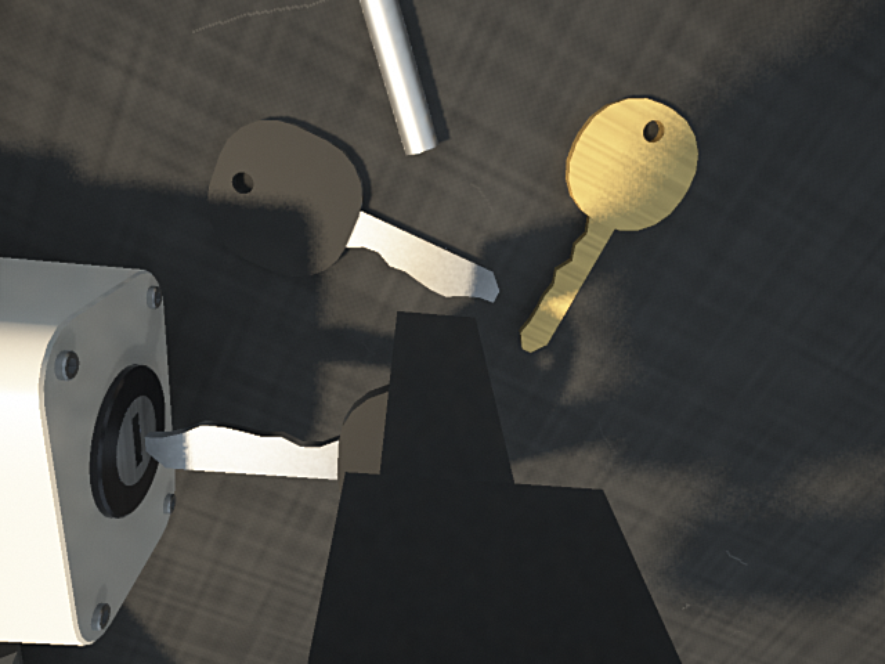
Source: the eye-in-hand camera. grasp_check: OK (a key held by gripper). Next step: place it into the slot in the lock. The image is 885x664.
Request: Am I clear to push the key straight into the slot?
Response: Yes. It's lined up and straight, so slide it straight in.
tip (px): (147, 441)
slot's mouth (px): (137, 440)
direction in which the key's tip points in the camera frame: [-0.99, -0.08, -0.06]
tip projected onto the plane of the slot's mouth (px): (136, 440)
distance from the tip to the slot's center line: 0 mm
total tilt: 0.0°
